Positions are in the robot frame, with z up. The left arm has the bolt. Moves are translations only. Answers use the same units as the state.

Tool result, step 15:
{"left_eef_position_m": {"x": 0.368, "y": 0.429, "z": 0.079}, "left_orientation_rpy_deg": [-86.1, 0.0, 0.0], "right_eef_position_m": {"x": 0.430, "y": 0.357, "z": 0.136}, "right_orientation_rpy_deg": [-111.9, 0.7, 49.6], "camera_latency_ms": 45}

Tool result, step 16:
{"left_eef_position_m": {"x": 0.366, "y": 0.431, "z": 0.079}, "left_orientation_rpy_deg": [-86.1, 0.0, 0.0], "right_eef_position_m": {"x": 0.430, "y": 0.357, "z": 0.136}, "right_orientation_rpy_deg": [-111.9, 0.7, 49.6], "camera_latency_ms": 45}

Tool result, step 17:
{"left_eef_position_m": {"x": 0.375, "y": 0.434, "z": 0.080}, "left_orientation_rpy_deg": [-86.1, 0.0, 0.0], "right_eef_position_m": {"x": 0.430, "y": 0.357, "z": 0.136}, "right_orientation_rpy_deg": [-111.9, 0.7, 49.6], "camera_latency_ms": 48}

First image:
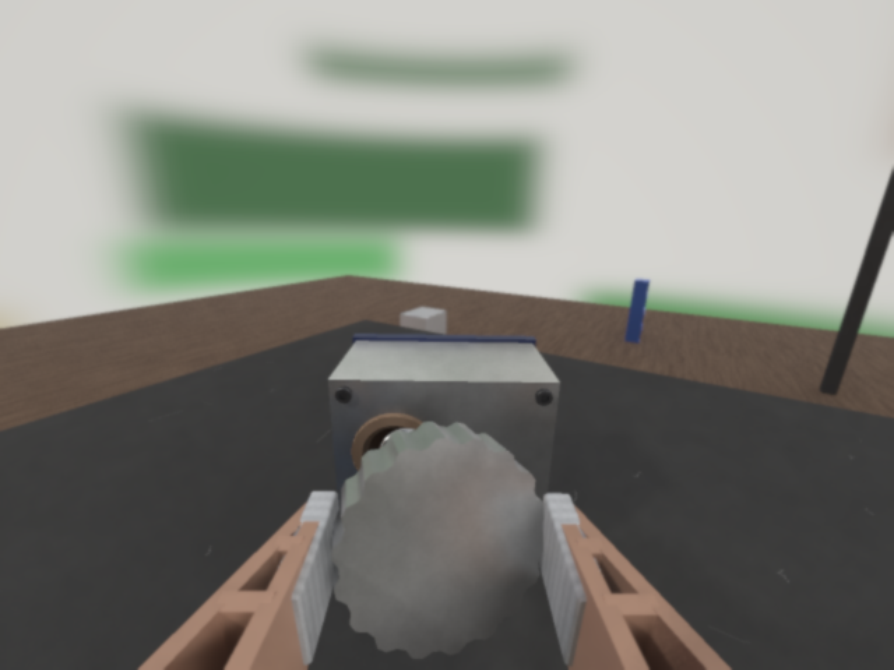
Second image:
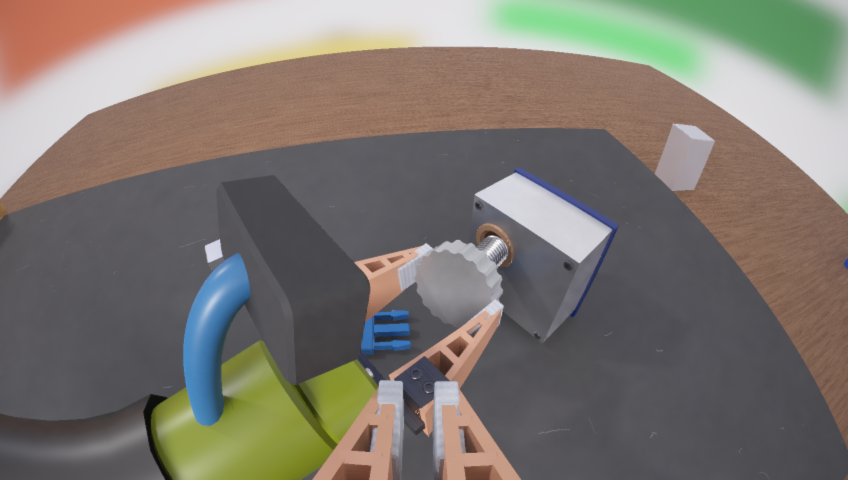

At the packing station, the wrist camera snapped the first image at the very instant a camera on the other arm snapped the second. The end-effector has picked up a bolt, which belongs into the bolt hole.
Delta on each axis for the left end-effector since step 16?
{"x": 0.009, "y": 0.003, "z": 0.001}
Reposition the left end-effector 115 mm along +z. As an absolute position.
{"x": 0.375, "y": 0.434, "z": 0.195}
